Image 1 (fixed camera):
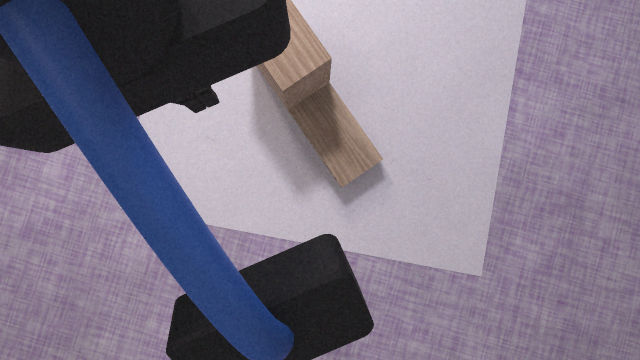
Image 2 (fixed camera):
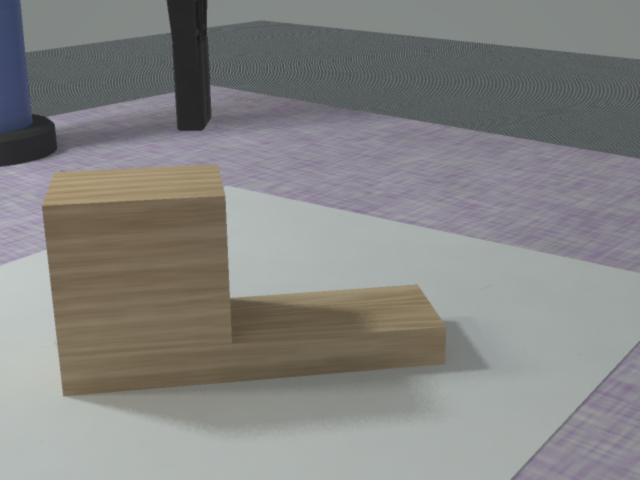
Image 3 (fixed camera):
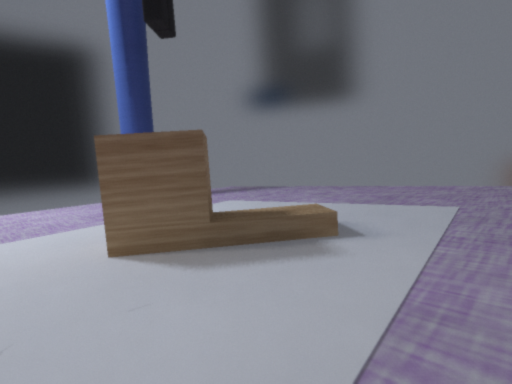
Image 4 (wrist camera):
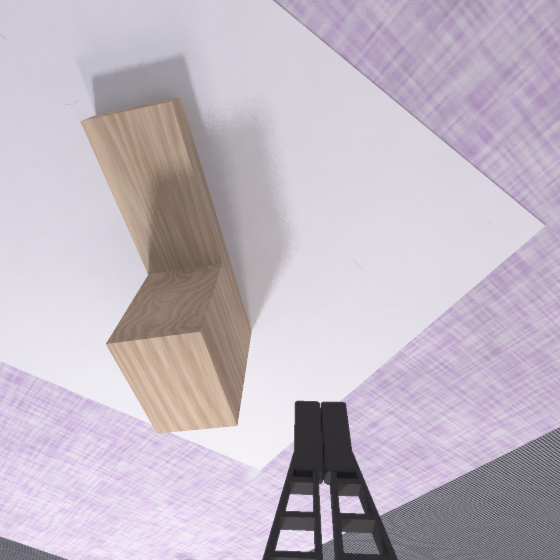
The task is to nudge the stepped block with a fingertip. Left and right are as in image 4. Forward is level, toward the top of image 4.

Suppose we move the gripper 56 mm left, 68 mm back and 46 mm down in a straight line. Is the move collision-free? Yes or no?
No
